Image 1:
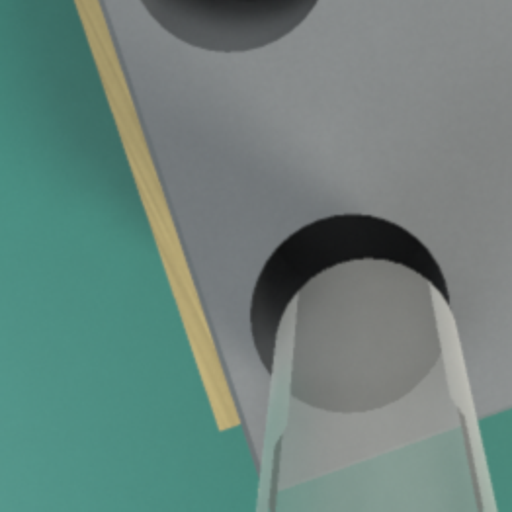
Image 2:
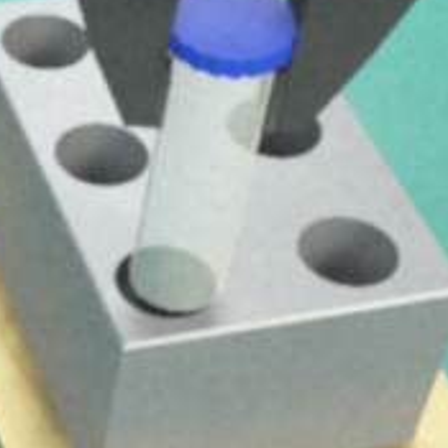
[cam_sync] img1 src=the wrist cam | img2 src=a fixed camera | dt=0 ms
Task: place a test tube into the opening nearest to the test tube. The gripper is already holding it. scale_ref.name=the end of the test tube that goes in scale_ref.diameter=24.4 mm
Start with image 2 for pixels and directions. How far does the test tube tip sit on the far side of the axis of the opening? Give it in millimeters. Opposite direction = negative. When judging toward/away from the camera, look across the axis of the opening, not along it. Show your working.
Image 2: leading end at (175, 280), opening at (165, 281)
Image 1: leading end at (367, 347), opening at (350, 313)
Let g be the gap along the axis, d the offset away from image 2's camera, and s the offset to the right in image 2
s ≈ 2.7 mm
In image 2 it looks 0.8 mm out along the axis: 0.7 g + 0.71 d = 0.8
In image 1 it looks 4.2 mm out along the axis: 0.4 g - 0.9 d + 0.18 s = 4.2
Solving: g = 3.7 mm, d = -2.5 mm
Answer: -2.5
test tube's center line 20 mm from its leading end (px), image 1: (371, 427)
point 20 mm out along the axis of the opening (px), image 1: (352, 386)
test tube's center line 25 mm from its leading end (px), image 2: (190, 213)
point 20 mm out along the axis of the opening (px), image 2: (176, 229)
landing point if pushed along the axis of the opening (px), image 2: (173, 289)
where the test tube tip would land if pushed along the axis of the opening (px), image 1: (366, 334)

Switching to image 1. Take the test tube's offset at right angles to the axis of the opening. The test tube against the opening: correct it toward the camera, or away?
toward the camera

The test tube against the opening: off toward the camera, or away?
away
